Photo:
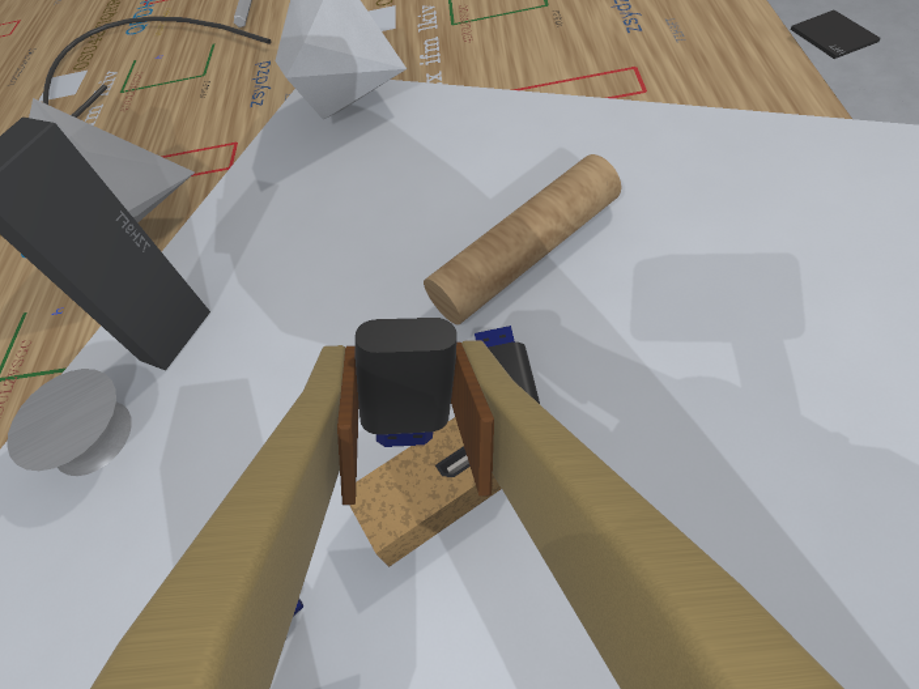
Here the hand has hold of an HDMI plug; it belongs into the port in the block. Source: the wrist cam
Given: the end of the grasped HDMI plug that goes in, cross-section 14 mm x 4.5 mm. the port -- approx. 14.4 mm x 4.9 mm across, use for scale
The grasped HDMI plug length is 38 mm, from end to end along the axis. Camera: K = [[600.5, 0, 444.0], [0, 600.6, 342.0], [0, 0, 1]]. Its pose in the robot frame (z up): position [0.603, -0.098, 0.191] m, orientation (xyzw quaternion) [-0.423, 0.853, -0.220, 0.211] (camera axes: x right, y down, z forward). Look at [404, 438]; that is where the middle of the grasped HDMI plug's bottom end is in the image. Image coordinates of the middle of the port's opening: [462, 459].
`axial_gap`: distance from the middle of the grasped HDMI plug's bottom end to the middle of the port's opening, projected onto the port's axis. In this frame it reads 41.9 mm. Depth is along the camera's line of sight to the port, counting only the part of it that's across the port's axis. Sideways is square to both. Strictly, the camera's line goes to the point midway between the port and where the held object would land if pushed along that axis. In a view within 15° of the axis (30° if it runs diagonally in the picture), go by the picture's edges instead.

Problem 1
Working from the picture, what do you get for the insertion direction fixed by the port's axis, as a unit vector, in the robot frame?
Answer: [0.00, 0.00, -1.00]
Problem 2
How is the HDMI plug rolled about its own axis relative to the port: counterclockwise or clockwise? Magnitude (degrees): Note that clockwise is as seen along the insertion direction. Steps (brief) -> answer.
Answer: Across its tip, its midline runs from [376, 440] to [432, 437]
Matched to the port, that would run from [379, 450] to [428, 427]
So it's rolled about 26° clockwise
Answer: clockwise, 26 deg
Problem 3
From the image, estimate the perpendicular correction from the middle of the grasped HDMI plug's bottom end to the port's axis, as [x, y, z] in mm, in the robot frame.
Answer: [5.0, -13.6, 0.0]
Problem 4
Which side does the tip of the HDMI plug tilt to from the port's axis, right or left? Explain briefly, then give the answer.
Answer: Tip at [404, 438]
30 mm back along its center line: [405, 360]
If it were straight, that would be at [371, 377]
The difference has a component of 38.1 px right
At about 4.81 px/mm, that's 38.1 / 4.81 = 7.9 mm
Its tail end leans asin(7.9 / 30) = 15° that way, so its tip points left
Answer: left
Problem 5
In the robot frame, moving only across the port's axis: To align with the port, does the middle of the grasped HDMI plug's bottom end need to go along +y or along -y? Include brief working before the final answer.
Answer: Move right ≈ 12.3 mm, along [-0.20, -0.98, 0.00]
Move to the far side ≈ 7.6 mm, along [0.98, -0.20, 0.00]
y: 12.3 × -0.98 + 7.6 × -0.2 = -13.6 mm
Answer: -y
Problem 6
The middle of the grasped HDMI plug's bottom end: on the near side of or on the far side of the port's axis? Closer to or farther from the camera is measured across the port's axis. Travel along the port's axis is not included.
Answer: near side
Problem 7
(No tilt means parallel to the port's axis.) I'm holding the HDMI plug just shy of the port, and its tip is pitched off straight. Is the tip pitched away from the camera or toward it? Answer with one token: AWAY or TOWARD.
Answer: TOWARD
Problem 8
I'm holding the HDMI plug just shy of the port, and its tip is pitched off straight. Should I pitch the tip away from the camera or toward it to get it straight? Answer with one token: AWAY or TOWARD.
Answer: AWAY
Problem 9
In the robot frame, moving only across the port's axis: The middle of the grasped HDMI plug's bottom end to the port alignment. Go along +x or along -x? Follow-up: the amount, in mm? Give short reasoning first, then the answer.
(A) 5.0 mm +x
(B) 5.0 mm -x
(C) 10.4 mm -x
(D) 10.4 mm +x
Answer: Move right ≈ 12.3 mm, along [-0.20, -0.98, 0.00]
Move to the far side ≈ 7.6 mm, along [0.98, -0.20, 0.00]
x: 12.3 × -0.2 + 7.6 × 0.98 = 5.0 mm
Answer: A
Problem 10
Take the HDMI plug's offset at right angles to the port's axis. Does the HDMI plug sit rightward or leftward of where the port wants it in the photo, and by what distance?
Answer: Leftward, 12.3 mm
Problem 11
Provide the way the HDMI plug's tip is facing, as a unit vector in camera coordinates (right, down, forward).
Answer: [-0.06, 0.67, 0.74]
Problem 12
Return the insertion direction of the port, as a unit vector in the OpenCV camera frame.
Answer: [0.17, 0.55, 0.81]
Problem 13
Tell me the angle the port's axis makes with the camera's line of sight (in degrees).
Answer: 25 deg
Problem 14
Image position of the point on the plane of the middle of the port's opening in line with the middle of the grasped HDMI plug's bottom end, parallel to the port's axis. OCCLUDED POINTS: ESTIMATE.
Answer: [435, 497]
